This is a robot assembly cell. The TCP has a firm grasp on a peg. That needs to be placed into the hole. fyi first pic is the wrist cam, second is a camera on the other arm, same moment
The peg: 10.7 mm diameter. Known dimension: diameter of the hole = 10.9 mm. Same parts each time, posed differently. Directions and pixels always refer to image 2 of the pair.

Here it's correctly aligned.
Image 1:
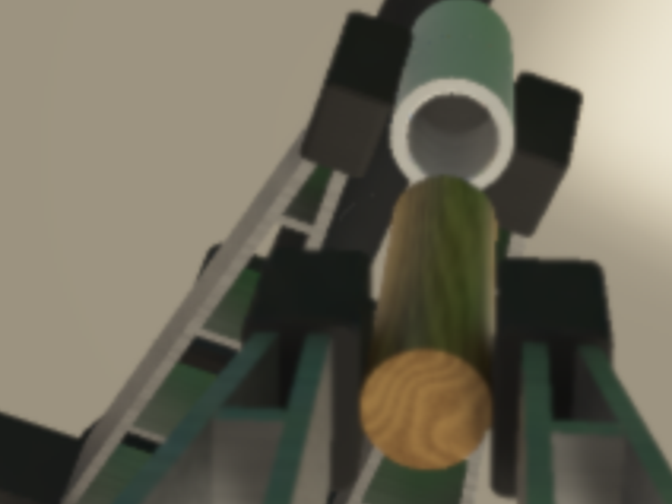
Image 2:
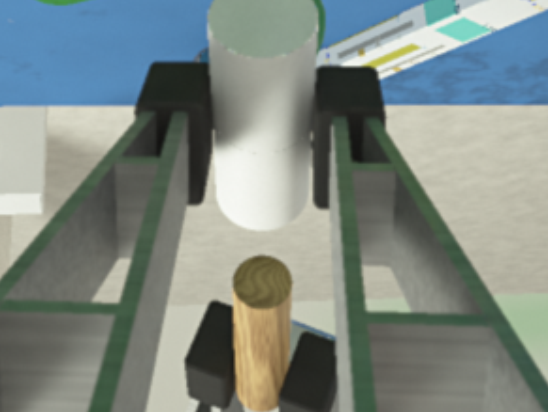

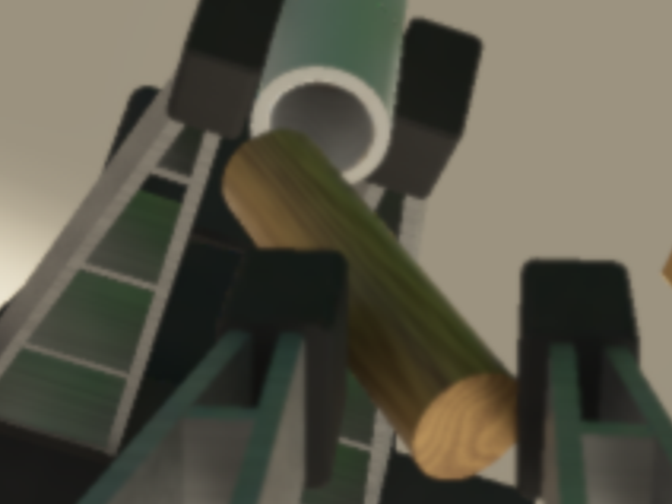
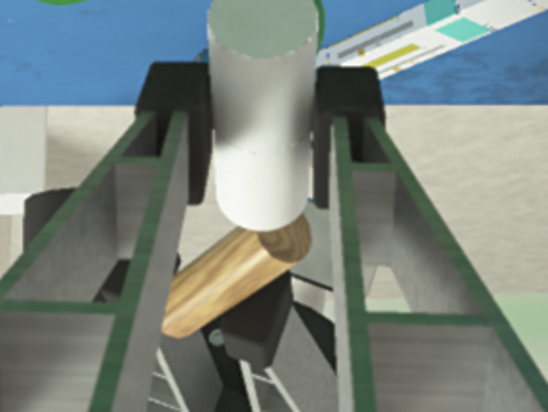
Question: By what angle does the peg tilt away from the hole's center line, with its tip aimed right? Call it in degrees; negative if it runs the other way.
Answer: 29

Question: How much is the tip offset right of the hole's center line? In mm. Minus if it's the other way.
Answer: 3.6

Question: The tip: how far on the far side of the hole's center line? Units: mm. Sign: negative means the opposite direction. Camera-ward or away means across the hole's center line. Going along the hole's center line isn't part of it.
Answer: -1.2

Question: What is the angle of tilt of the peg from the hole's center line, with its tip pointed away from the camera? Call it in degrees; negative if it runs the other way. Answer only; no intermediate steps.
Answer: -8

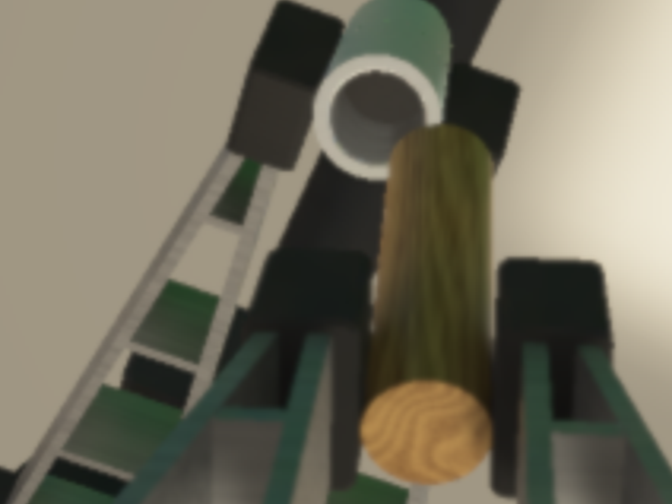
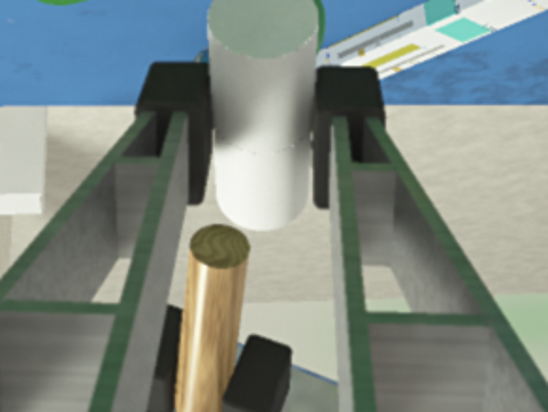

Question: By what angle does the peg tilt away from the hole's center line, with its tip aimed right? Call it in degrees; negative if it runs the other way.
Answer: 6

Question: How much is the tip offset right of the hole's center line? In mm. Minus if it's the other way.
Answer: -7.3

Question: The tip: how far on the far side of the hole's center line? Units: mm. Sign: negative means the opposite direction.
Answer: 3.2

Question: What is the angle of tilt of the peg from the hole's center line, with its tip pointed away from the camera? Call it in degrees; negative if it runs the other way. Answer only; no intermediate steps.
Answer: 13

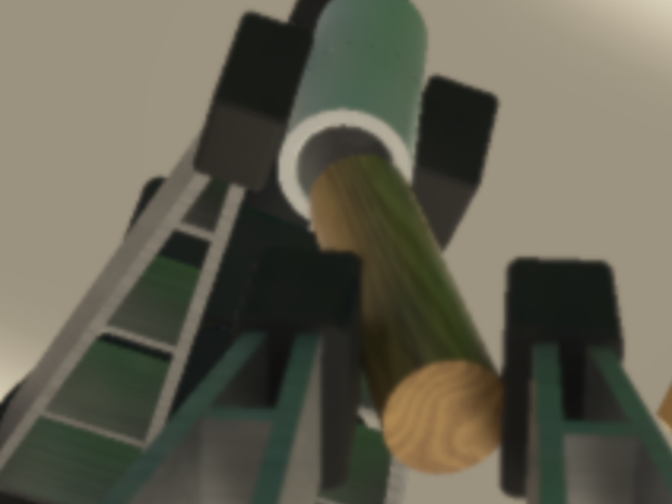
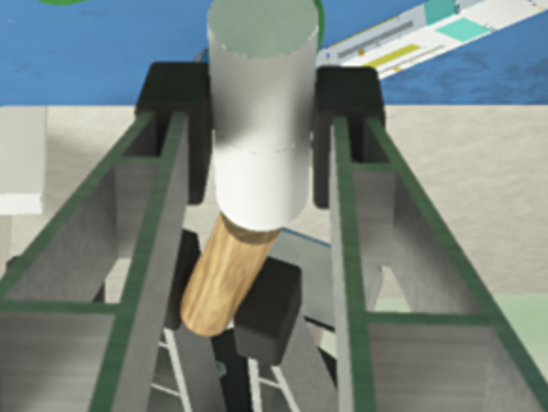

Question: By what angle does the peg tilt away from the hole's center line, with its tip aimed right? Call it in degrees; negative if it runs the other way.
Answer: 13

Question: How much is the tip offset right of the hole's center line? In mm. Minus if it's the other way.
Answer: -1.6

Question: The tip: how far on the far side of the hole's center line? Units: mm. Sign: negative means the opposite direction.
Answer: 3.0

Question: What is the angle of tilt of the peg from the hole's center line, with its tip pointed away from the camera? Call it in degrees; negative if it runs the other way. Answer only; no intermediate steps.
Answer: -7

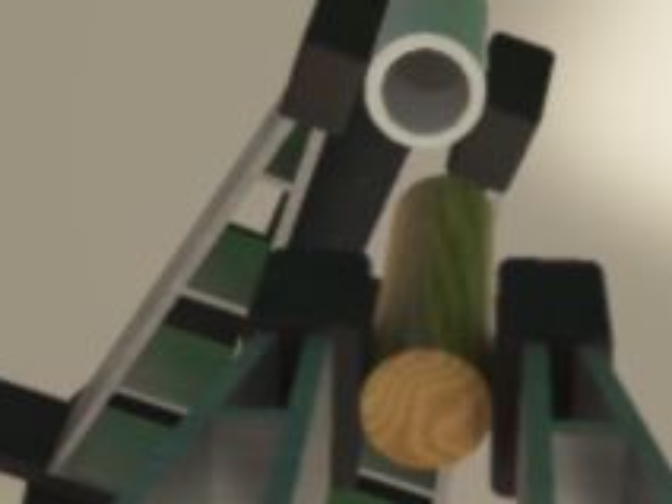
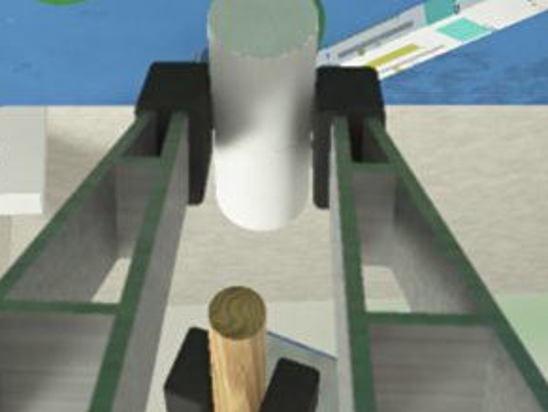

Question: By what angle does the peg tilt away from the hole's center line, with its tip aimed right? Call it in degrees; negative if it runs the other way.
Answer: 0

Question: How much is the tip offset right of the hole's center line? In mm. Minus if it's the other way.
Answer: -4.6

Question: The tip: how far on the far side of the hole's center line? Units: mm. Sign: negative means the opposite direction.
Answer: -1.7

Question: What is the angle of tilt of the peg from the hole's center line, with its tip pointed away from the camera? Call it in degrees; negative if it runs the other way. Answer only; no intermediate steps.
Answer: 0

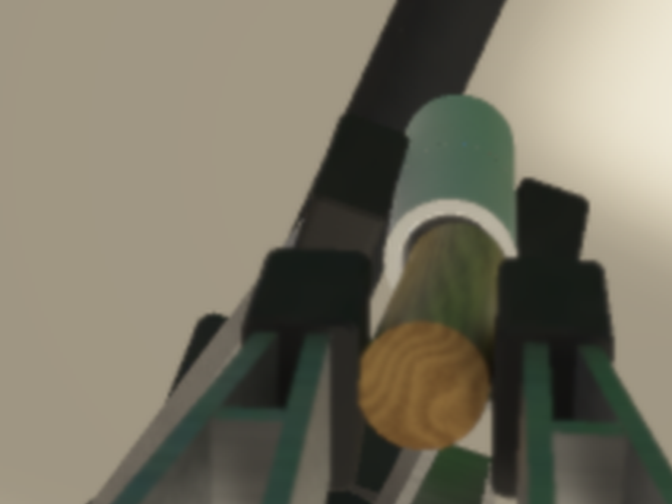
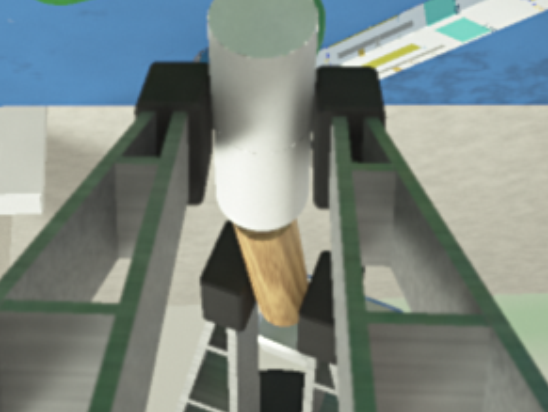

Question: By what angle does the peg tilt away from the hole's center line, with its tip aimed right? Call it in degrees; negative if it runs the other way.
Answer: -6

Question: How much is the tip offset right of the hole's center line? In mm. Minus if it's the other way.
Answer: 0.2

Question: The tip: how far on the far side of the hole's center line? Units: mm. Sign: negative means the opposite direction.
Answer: 3.6

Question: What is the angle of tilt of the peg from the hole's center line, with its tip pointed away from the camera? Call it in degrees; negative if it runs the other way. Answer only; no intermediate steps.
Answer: -8
